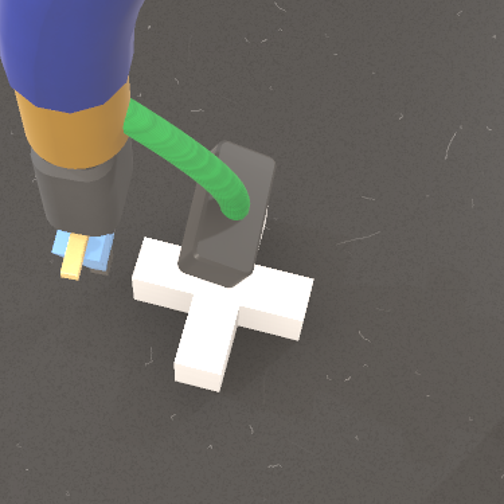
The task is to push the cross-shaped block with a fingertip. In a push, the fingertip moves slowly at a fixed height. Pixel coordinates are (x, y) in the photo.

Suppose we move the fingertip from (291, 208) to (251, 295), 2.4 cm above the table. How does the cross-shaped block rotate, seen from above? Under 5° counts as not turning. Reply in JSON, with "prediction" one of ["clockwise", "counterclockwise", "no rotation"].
{"prediction": "clockwise"}
